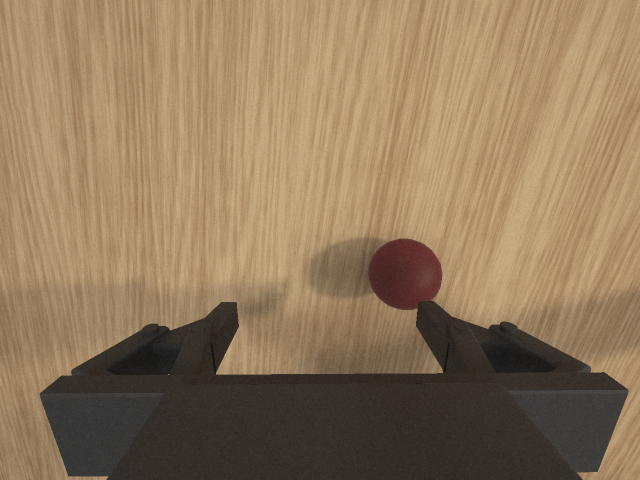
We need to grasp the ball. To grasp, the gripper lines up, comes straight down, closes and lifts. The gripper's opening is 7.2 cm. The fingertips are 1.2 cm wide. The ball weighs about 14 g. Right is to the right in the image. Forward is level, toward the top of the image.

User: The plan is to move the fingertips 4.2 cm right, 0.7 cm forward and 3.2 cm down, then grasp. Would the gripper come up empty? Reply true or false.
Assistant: false
